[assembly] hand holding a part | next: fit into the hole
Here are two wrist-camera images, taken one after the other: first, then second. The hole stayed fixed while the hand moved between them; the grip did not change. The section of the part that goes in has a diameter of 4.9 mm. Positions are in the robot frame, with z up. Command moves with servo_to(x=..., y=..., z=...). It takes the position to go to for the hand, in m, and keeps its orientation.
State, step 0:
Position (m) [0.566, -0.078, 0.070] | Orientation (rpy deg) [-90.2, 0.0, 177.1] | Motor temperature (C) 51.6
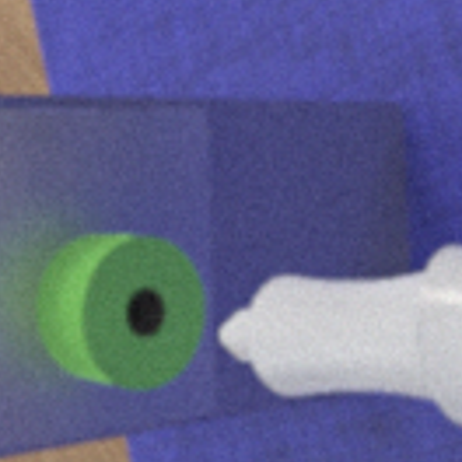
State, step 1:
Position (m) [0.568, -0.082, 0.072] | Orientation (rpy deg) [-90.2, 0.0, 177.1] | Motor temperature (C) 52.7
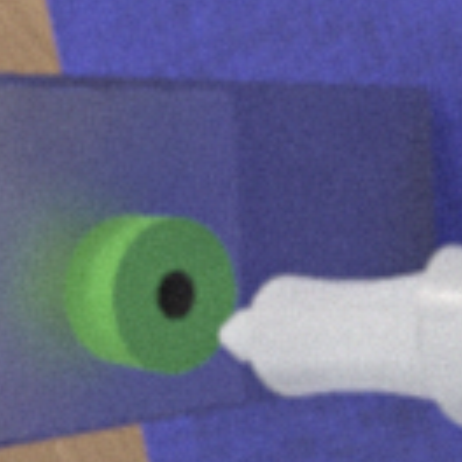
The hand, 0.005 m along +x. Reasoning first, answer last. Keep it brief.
Now at [0.568, -0.082, 0.072]
Move by [0.005, 0.000, 0.000]
x: 0.568 + 0.005 = 0.573
y: -0.082 + 0.000 = -0.082
z: 0.072 + 0.000 = 0.072
Answer: servo_to(x=0.573, y=-0.082, z=0.072)
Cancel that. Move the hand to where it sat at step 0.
servo_to(x=0.566, y=-0.078, z=0.070)
